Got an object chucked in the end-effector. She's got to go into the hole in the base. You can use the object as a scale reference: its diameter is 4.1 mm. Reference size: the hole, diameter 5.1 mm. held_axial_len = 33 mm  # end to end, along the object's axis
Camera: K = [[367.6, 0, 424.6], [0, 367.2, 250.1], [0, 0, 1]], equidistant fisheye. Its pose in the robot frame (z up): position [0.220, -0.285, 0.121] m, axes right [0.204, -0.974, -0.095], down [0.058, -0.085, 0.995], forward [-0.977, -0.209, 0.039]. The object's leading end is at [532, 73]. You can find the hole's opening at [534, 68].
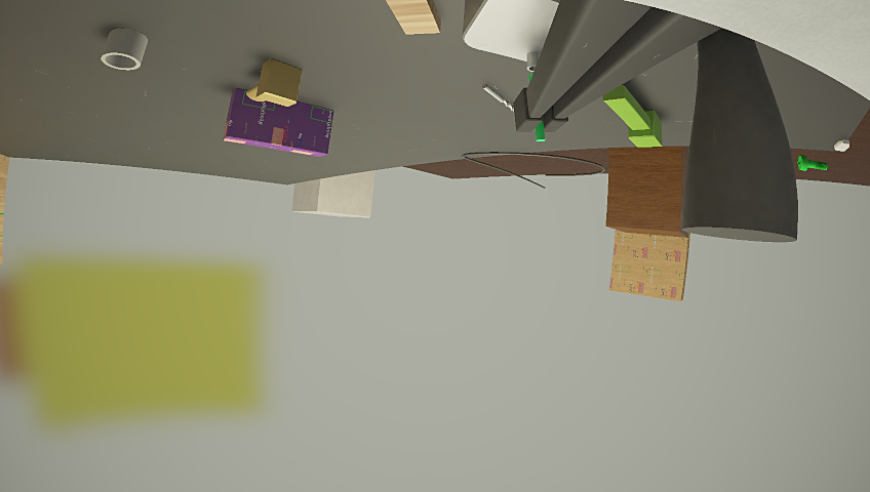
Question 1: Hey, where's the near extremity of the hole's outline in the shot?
[534, 66]

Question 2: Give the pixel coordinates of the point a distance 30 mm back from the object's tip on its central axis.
[539, 133]

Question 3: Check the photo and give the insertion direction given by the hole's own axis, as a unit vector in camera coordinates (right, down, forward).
[0.09, -0.99, -0.04]

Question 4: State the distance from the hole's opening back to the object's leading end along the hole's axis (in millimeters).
2.4 mm

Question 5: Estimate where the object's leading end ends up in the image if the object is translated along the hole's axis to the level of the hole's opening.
[532, 69]

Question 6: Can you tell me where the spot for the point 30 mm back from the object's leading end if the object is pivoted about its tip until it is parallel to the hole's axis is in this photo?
[530, 132]

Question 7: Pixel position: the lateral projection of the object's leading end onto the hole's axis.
[534, 73]

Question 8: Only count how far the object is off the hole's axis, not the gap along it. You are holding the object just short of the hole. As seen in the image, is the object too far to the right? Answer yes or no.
No

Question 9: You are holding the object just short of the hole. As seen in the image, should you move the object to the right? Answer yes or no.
Yes

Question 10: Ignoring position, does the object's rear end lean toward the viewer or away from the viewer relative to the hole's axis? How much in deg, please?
Away, 2°

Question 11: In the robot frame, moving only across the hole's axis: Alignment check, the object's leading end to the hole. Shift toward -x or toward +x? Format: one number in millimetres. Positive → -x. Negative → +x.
-0.5

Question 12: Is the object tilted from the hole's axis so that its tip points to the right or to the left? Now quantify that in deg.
Left, 8°

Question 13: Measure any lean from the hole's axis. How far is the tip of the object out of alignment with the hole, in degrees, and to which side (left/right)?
8 degrees, left

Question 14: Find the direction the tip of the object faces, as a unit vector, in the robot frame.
[-0.03, 0.14, -0.99]

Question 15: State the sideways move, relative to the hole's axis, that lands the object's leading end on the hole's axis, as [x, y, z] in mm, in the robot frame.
[0.5, -0.7, 0.0]
